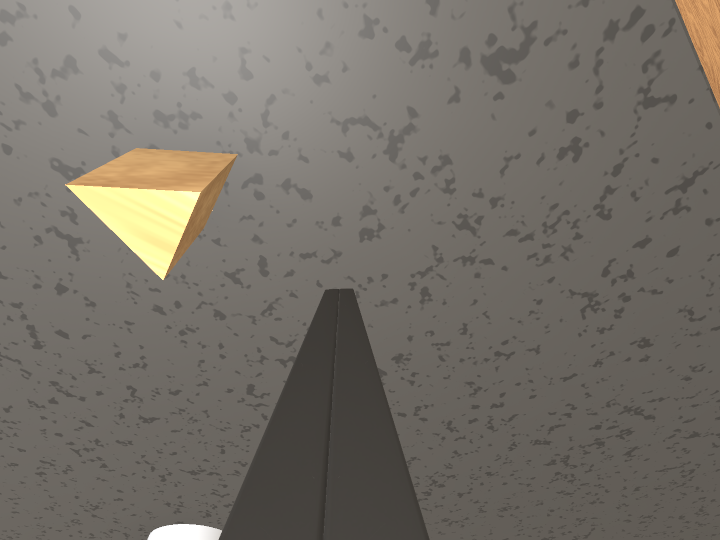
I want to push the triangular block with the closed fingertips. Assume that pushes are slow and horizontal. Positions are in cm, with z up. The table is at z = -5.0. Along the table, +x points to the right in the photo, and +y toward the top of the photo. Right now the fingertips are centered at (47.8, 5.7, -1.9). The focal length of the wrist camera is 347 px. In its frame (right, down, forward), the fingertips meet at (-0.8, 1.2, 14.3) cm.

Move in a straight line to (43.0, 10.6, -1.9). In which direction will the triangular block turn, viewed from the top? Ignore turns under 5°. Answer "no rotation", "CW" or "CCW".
CCW
